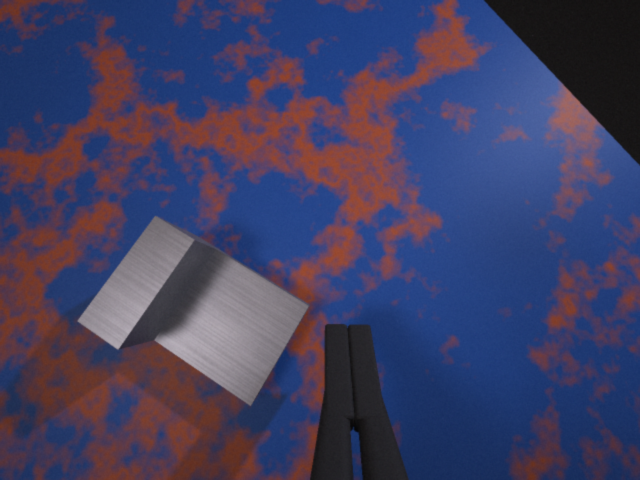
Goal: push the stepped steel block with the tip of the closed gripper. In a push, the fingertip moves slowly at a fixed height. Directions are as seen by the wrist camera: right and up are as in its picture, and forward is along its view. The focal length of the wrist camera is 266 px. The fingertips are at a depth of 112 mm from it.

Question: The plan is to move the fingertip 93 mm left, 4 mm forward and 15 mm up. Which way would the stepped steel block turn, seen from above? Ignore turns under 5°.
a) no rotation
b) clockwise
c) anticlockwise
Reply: a
